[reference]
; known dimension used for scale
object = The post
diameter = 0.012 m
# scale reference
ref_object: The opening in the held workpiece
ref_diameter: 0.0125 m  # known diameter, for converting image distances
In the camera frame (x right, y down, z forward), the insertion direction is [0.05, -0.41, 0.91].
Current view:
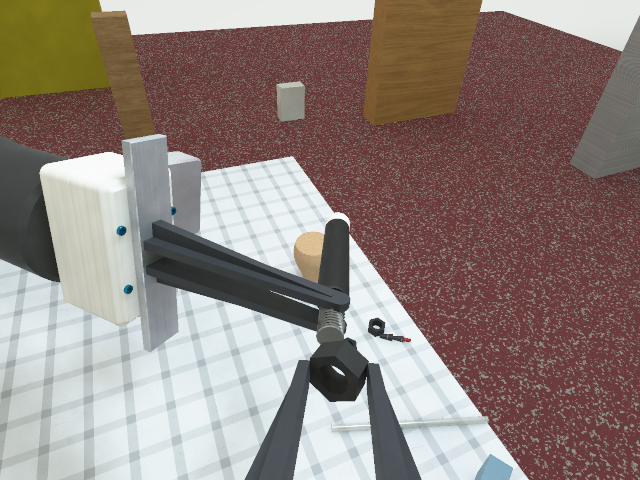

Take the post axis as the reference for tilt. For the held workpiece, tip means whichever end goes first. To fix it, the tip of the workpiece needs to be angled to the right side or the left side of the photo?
It needs to be angled to the left side.
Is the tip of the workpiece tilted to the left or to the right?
The tip is tilted to the right.
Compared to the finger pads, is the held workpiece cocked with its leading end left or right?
Right
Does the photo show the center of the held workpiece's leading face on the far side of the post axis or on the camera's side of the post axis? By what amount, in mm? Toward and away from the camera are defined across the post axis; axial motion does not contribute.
Camera's side, 0.4 mm
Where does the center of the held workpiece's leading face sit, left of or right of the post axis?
Right
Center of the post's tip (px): (330, 337)
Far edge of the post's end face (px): (329, 348)
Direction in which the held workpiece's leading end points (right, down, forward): [0.44, -0.36, 0.82]
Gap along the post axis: 15.1 mm
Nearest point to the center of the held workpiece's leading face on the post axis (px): (328, 362)
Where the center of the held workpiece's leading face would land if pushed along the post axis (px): (344, 337)
